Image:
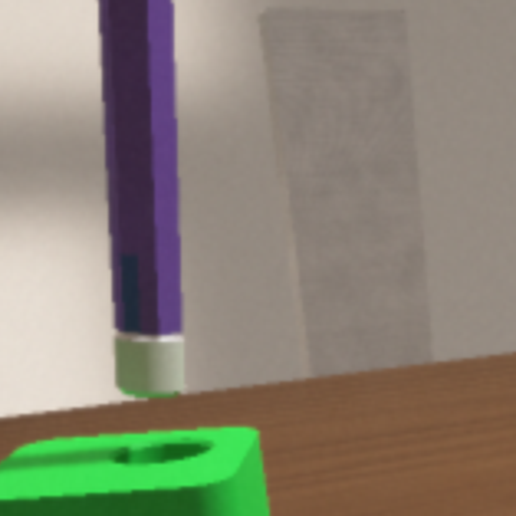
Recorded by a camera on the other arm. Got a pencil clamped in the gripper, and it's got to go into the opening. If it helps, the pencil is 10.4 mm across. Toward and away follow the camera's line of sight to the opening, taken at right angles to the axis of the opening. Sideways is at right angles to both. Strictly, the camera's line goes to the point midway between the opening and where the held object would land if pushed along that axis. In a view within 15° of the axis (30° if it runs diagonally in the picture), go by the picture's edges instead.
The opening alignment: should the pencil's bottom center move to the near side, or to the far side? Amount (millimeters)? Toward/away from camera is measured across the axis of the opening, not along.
Can't tell exactly from this view: somewhere between 4.0 mm to the near side and 6.0 mm to the far side. I'd look again from closer, or from another side.
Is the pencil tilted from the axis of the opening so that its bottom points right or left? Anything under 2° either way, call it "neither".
left
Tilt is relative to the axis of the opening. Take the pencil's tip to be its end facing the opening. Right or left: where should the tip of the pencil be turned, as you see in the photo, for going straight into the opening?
right
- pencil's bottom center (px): [150, 393]
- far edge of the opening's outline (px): [159, 440]
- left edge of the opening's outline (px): [111, 456]
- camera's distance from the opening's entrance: 18.6 cm
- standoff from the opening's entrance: 9.2 mm
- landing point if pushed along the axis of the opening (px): [160, 449]
